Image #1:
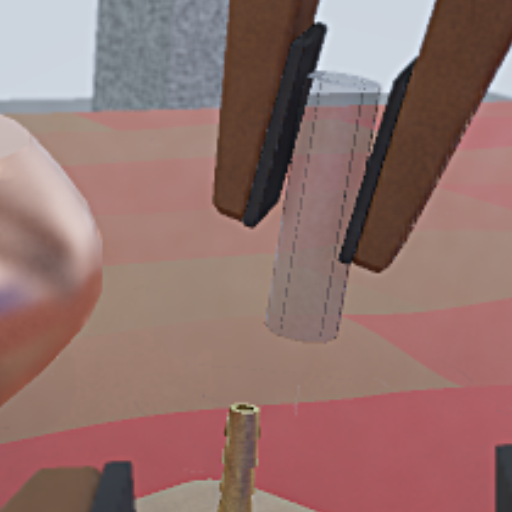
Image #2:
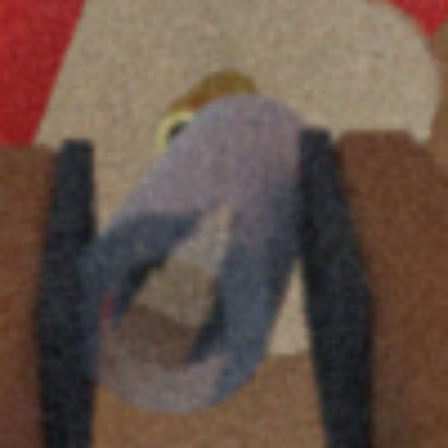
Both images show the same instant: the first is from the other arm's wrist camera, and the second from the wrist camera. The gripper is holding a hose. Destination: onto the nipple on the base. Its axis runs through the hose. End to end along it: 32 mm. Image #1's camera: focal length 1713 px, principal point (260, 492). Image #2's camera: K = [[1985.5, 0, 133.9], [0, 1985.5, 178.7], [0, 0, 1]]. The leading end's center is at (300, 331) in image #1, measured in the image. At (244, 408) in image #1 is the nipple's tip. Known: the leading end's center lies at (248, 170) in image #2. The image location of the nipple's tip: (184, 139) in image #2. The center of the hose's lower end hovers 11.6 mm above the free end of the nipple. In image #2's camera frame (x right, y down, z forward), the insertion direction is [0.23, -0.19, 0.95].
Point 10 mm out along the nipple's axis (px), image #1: (251, 335)
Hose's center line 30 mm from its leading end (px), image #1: (340, 98)
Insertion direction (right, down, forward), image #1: [-0.09, 0.93, 0.36]
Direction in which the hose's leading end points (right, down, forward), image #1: [-0.15, 0.91, 0.39]
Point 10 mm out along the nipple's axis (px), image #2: (151, 167)
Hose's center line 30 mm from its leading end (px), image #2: (175, 300)
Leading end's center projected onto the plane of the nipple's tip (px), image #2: (279, 136)
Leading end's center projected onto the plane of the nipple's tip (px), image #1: (292, 416)
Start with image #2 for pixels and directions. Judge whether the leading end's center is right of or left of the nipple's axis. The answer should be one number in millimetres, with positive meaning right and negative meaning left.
+6
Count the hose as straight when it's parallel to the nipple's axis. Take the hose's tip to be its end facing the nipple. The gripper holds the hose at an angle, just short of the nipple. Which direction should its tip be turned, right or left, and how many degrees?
Right, 4 degrees
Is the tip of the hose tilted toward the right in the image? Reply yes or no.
no
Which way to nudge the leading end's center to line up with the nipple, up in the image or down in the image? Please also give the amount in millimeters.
0 mm
